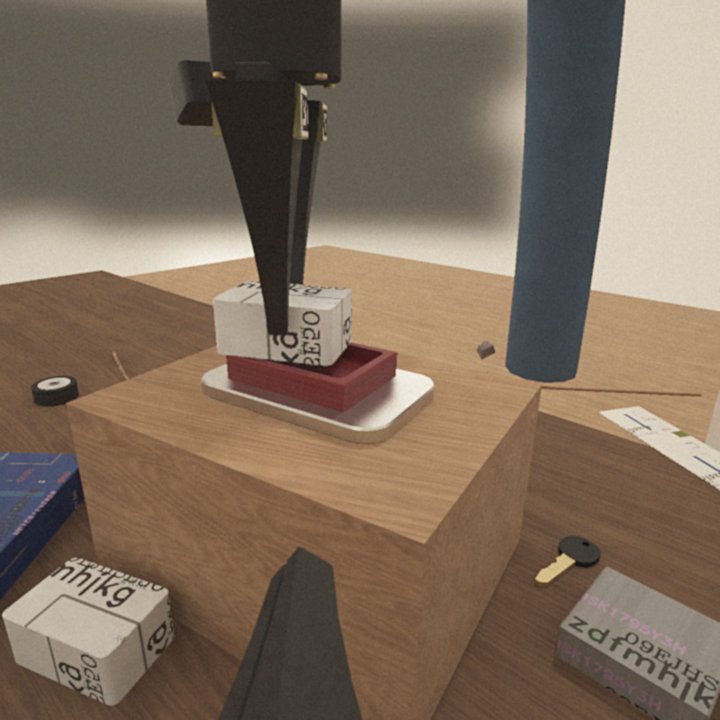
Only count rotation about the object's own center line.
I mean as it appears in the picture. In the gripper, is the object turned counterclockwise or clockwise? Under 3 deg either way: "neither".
clockwise

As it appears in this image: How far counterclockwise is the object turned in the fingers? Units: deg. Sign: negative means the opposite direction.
-12

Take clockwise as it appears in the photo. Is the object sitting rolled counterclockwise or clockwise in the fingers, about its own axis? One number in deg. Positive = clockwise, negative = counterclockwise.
12
